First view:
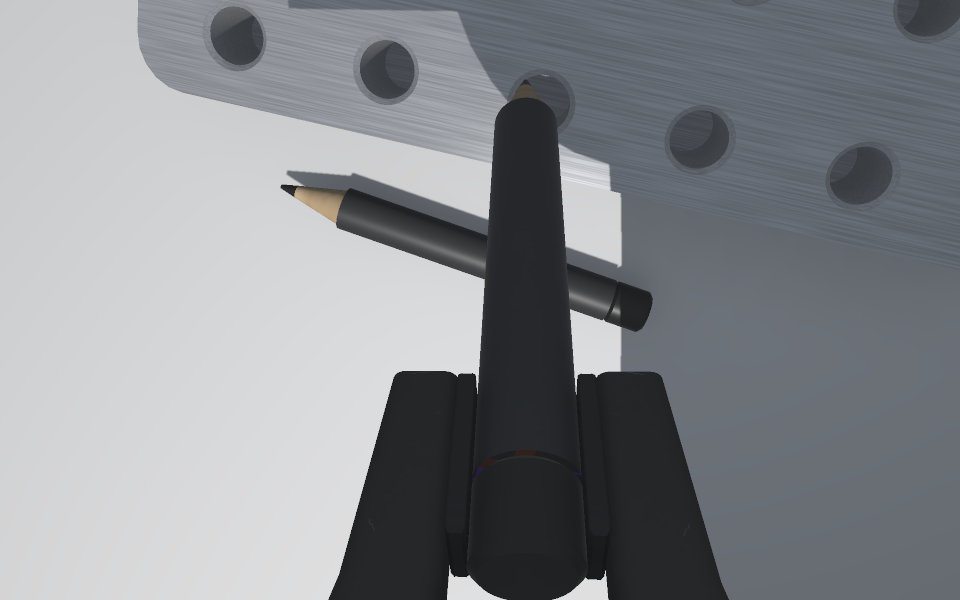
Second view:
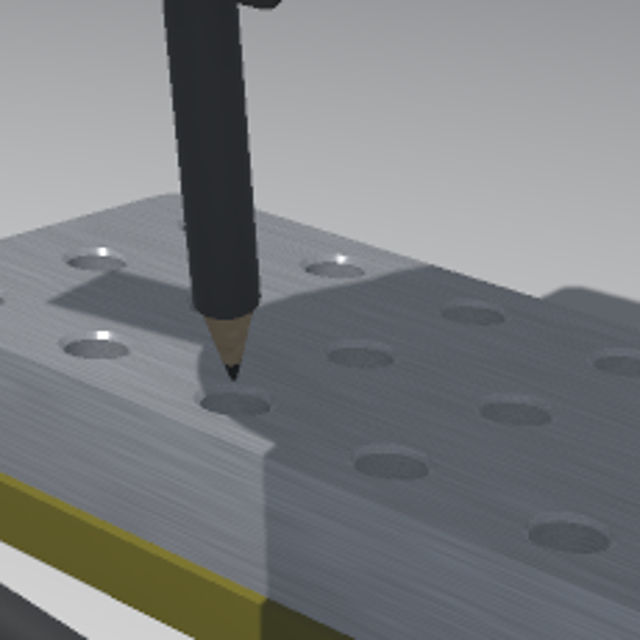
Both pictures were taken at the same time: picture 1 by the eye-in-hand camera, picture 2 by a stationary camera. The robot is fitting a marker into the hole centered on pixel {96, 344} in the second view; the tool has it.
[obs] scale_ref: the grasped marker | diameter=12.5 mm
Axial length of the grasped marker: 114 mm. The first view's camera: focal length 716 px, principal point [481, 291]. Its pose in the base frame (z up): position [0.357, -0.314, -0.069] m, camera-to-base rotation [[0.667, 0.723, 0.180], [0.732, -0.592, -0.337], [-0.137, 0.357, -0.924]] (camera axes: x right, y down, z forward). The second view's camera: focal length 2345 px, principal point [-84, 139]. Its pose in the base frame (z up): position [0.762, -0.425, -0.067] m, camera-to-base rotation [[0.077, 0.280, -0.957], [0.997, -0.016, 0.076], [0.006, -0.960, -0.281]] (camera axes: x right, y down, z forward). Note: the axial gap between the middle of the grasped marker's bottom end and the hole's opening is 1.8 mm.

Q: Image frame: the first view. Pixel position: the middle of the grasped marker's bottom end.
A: [525, 82]

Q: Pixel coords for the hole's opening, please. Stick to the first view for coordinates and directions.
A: [385, 70]

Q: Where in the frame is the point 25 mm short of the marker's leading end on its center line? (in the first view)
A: [525, 139]

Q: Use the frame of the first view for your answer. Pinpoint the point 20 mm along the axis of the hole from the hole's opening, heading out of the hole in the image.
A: [359, 77]

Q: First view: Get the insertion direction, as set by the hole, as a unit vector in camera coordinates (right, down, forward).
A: [0.14, -0.36, 0.92]

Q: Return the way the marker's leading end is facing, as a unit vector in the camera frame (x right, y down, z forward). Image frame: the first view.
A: [0.04, -0.66, 0.75]

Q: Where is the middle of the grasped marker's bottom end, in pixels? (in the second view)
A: [233, 378]

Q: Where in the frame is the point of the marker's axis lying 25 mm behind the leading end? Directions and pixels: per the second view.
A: [224, 275]

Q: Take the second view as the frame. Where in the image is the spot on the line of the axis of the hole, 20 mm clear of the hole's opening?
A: [99, 248]

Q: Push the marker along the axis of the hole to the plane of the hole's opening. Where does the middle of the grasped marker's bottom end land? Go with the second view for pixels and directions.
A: [233, 387]

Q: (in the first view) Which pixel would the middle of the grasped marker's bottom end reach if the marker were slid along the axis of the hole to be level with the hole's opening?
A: [526, 81]

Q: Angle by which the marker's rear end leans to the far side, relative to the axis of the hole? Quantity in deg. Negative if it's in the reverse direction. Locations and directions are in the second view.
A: -20

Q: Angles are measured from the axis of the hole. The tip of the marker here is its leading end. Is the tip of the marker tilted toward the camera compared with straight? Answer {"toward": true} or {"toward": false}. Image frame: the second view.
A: {"toward": false}

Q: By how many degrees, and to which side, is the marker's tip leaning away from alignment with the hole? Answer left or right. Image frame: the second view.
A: 6 degrees, right

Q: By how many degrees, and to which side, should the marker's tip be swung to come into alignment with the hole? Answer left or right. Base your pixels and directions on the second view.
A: 6 degrees, left

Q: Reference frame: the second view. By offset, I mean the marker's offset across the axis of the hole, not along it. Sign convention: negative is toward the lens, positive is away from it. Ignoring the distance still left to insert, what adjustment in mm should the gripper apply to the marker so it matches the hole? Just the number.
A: 18.5

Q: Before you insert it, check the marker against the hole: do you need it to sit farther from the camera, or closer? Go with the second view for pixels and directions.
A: Farther

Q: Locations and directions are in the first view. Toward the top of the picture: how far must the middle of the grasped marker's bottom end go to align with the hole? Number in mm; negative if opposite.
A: +2.1

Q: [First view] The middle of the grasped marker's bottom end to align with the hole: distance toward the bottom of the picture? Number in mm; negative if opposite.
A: -2.1
